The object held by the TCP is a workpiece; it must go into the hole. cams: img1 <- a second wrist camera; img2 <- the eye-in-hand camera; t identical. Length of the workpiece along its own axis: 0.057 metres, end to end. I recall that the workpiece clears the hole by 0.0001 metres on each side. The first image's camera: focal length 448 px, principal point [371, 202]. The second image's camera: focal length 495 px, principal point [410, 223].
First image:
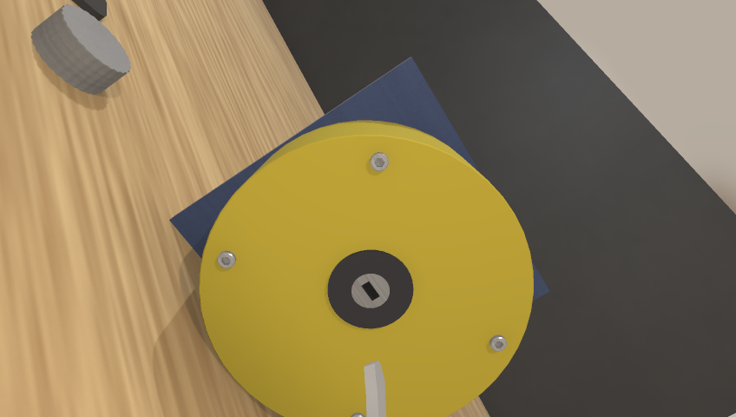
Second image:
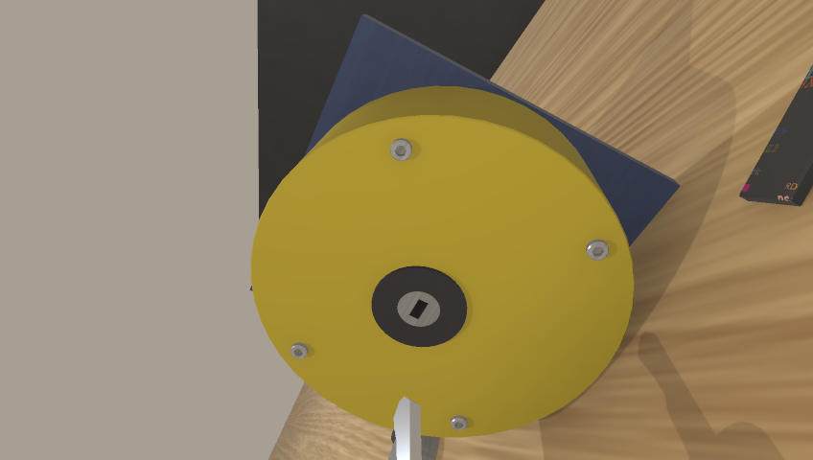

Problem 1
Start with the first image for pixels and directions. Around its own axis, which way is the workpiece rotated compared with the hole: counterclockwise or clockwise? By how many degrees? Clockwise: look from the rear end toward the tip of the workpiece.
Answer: clockwise, 9°
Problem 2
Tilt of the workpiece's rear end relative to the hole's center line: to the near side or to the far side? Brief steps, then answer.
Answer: If it were straight, the workpiece would be seen about 37° from end-on
It's seen about 44° from end-on
Its rear end leans 44 - 37 = 7° to the far side, so its tip points to the near side
=> far side
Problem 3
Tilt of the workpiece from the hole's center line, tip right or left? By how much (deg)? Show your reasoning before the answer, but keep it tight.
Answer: Tip at [374, 364]
10 mm back along its center line: [374, 397]
If it were straight, that would be at [375, 393]
The difference has a component of 1.2 px left
At about 4.5 px/mm, that's 1.2 / 4.5 = 0.3 mm
Its rear end leans asin(0.3 / 10) = 2° that way, so its tip points right
=> right, 2°
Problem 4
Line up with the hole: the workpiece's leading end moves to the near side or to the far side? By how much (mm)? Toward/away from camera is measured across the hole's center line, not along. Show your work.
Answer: The first image: tip at [374, 364], hole at [370, 291]
The second image: tip at [406, 401], hole at [418, 309]
Let g be the gap along the axis, d the offset away from the first image's camera, and s the offset to the right in the first image
s ≈ 0.2 mm
In the first image it looks 17.5 mm out along the axis: 0.47 g + 0.88 d = 17.5
In the second image it looks 20.2 mm out along the axis: 0.6 g - 0.52 d - 0.61 s = 20.2
Solving: g = 34.9 mm, d = 1.2 mm
=> near side, 1.2 mm
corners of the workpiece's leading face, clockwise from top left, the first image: [367, 363], [378, 360], [381, 365], [370, 368]
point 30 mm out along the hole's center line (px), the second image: [405, 386]
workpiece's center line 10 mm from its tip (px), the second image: [406, 437]
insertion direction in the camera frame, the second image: [0.12, -0.44, 0.89]
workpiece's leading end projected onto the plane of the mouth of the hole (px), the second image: [421, 307]
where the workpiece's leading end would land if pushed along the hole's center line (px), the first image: [371, 294]
